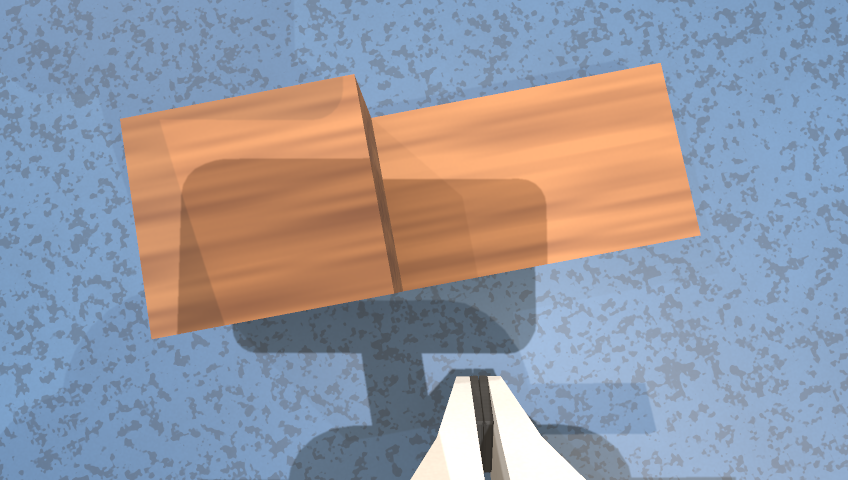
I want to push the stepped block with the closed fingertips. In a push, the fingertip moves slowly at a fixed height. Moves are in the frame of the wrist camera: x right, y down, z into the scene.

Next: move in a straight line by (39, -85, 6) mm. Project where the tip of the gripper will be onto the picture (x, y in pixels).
(626, 65)

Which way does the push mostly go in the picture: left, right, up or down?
up

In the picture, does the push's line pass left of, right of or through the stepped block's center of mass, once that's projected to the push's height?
Right of it

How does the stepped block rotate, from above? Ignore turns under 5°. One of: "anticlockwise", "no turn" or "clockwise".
anticlockwise

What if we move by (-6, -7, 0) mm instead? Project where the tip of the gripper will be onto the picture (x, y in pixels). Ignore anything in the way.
(453, 371)
